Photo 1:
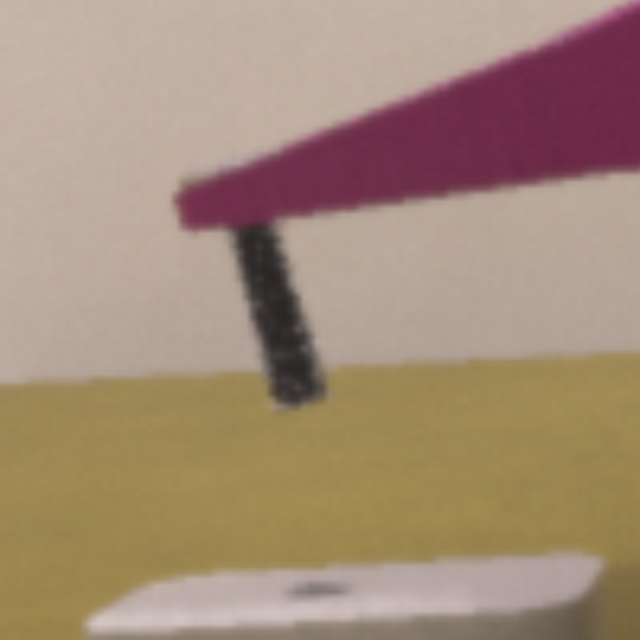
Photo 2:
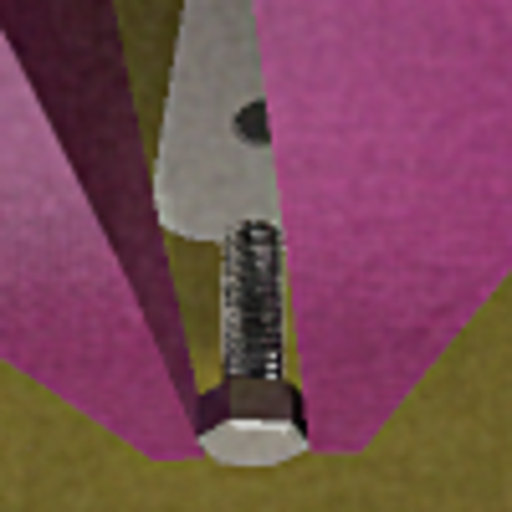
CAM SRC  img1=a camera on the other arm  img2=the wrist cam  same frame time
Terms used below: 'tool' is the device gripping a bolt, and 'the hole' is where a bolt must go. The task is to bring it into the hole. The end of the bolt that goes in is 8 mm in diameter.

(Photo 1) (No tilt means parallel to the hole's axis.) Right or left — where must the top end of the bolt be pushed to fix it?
It must be pushed to the right.
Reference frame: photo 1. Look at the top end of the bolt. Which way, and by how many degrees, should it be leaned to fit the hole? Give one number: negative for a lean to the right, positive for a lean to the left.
-10°
